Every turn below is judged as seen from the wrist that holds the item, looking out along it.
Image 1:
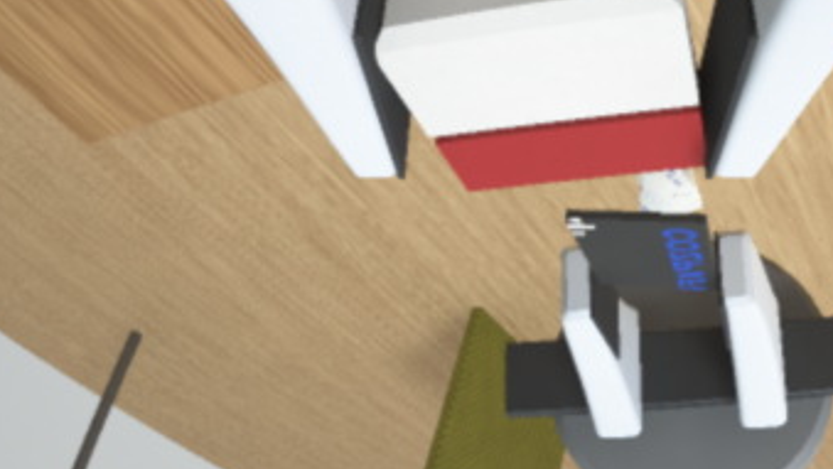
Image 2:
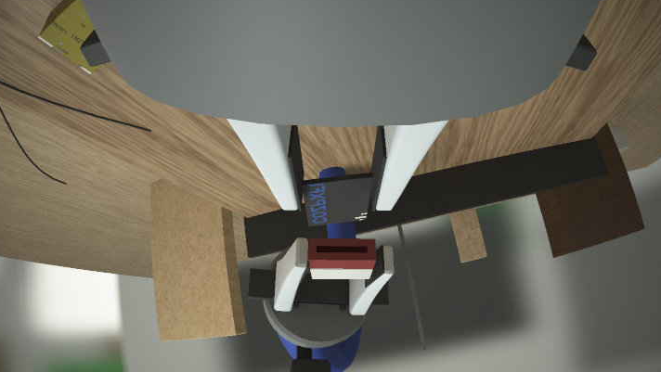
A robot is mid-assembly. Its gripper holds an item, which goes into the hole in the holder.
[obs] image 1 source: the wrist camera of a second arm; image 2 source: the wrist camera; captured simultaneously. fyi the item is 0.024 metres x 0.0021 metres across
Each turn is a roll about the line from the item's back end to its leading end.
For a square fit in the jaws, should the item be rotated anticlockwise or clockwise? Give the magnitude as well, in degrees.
clockwise, 8 deg
